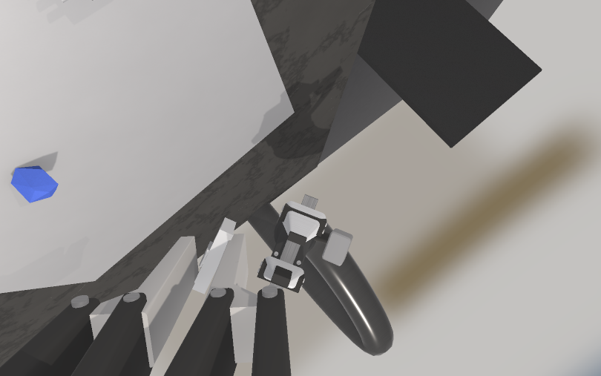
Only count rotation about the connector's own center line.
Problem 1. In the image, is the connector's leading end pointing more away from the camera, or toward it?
away
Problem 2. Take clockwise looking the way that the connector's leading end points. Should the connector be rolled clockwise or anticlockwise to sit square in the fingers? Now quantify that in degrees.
29° anticlockwise
